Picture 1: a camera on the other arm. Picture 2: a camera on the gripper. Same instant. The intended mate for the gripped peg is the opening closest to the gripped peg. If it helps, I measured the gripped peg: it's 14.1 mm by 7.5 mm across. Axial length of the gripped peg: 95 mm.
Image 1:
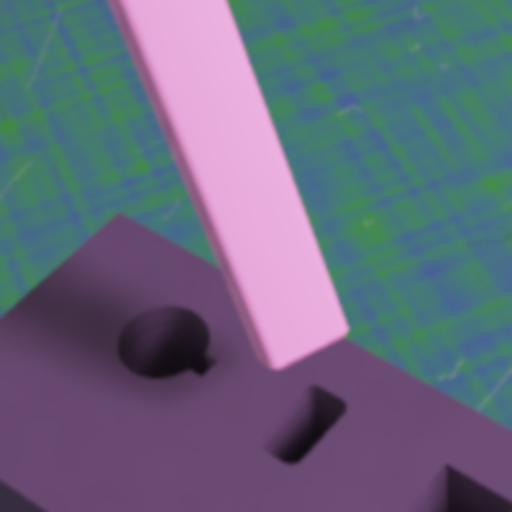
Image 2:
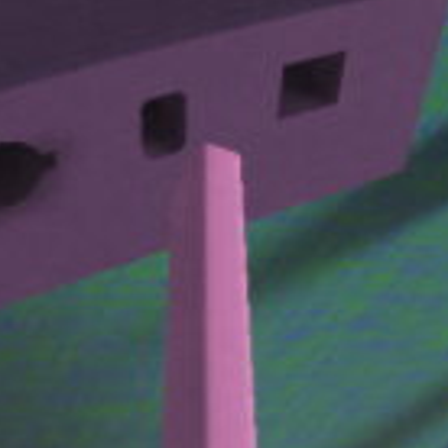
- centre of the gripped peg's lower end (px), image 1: (304, 347)
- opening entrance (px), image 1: (302, 424)
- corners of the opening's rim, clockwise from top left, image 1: (310, 381), (352, 405), (294, 469), (252, 443)
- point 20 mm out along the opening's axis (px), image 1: (287, 350)
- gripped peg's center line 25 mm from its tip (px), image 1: (248, 205)
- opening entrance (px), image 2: (163, 126)
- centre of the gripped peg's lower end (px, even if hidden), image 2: (205, 176)
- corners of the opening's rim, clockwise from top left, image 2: (139, 101), (186, 88), (185, 150), (142, 163)
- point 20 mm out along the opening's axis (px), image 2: (209, 200)
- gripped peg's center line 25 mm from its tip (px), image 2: (205, 280)
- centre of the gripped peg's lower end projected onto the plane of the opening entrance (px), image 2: (165, 113)
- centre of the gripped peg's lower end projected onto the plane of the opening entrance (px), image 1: (316, 411)

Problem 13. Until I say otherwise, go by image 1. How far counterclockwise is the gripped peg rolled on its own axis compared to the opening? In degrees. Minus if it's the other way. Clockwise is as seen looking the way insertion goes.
-23

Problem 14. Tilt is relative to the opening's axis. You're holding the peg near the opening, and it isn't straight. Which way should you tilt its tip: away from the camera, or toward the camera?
away

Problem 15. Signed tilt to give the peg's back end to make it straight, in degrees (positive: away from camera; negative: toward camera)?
-25°

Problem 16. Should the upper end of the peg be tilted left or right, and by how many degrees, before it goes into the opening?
Right, 10 degrees

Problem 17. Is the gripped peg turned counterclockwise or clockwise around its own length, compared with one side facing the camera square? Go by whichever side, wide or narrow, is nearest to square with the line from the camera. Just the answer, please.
counterclockwise

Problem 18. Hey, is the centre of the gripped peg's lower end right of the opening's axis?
yes

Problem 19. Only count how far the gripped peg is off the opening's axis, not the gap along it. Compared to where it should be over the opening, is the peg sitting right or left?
right

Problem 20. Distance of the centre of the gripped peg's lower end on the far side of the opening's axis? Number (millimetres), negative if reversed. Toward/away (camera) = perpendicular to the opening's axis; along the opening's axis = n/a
+2

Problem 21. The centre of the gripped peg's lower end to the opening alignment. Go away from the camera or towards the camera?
towards
